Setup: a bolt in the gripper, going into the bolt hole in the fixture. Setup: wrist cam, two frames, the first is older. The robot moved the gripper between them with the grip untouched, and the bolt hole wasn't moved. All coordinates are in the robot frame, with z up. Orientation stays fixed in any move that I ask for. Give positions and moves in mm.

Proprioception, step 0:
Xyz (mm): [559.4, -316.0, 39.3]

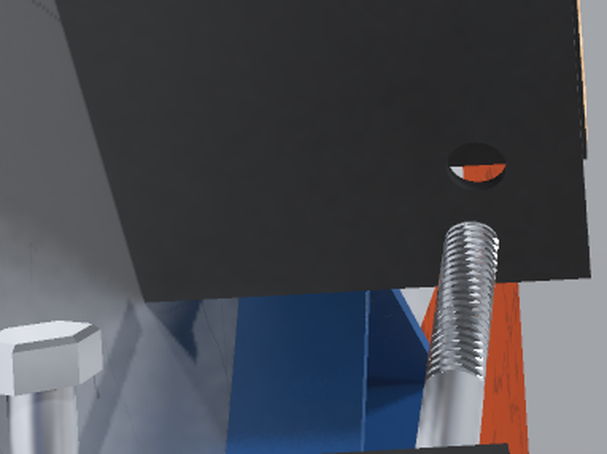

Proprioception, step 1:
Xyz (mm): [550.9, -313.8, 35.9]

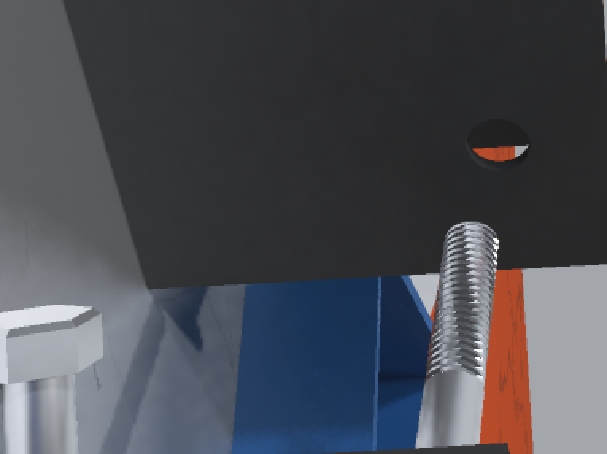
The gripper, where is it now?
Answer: [550.9, -313.8, 35.9]
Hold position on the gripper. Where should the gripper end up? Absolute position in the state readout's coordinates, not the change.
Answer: [550.9, -313.8, 35.9]
